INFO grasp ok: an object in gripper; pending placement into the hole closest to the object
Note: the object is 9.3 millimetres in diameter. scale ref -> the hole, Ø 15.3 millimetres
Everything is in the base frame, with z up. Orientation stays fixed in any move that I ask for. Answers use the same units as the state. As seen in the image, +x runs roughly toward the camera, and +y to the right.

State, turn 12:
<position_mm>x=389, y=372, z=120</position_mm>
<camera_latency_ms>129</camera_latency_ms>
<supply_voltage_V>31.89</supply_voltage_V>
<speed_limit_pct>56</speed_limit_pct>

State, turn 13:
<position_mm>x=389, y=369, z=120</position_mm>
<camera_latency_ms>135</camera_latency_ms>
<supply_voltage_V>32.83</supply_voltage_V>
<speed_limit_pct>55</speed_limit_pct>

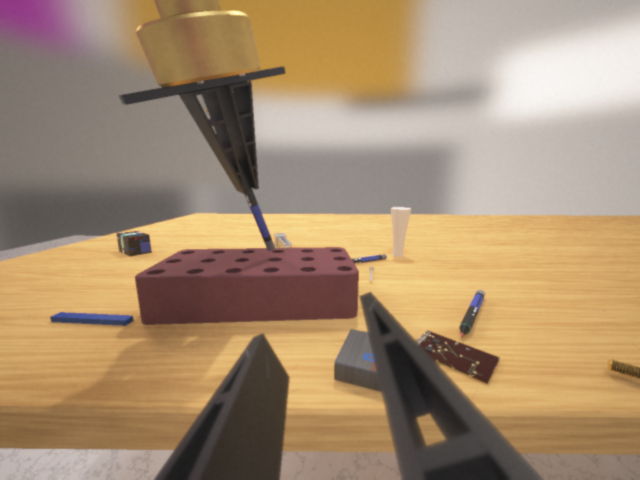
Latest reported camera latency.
135 ms
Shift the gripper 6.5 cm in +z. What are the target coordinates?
x=389, y=369, z=185
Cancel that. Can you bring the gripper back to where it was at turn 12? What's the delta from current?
x=0, y=3, z=0
